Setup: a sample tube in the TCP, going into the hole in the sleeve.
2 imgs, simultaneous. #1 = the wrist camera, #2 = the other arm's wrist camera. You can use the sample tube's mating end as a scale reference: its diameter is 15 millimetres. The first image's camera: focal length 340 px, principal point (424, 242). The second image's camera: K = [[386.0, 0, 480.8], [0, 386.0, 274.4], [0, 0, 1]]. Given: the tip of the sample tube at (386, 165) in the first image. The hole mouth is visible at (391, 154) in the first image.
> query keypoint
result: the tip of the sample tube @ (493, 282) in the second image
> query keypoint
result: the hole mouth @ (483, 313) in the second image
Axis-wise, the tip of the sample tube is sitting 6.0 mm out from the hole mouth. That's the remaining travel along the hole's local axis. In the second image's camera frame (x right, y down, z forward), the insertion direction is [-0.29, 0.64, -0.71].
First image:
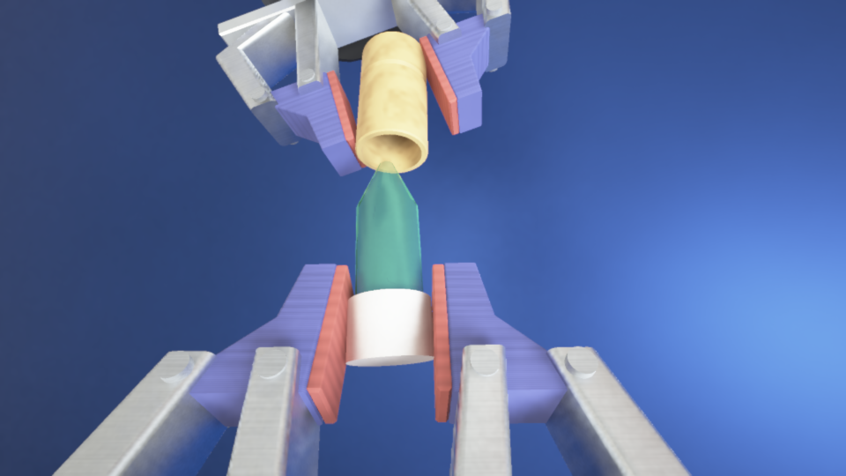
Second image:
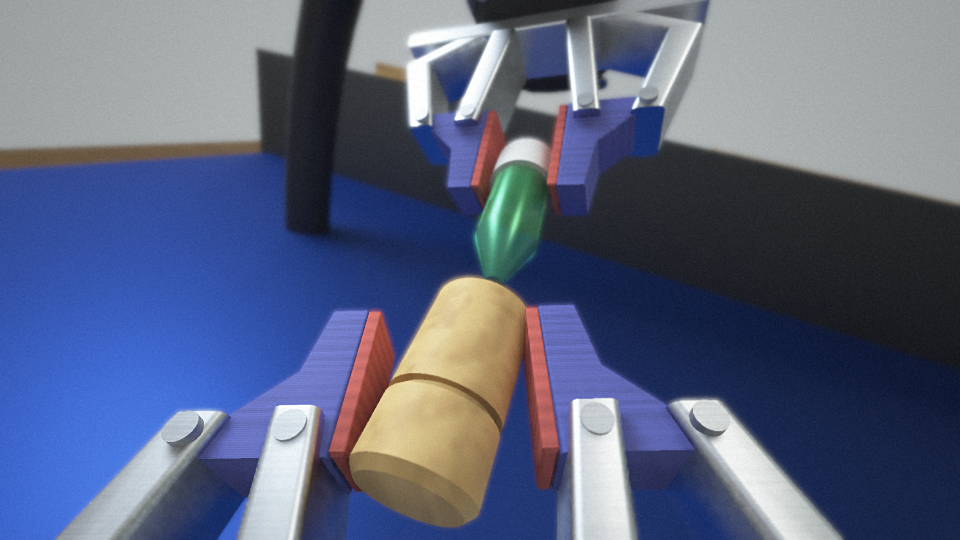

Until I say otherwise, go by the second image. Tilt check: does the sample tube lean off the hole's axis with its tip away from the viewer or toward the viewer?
away
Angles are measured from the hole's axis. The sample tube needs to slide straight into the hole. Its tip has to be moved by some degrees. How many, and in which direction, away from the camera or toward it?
2 degrees, toward the camera.
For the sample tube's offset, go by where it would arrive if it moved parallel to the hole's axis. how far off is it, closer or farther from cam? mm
closer, 3.4 mm
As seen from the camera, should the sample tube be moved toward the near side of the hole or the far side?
far
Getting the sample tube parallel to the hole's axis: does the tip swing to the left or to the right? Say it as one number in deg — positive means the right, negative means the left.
-4
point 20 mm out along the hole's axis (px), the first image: (389, 219)
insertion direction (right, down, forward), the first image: [-0.01, -0.93, 0.36]
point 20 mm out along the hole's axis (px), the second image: (507, 254)
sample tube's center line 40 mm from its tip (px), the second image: (522, 183)
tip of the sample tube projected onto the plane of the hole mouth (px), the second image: (485, 302)
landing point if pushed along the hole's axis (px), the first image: (386, 146)
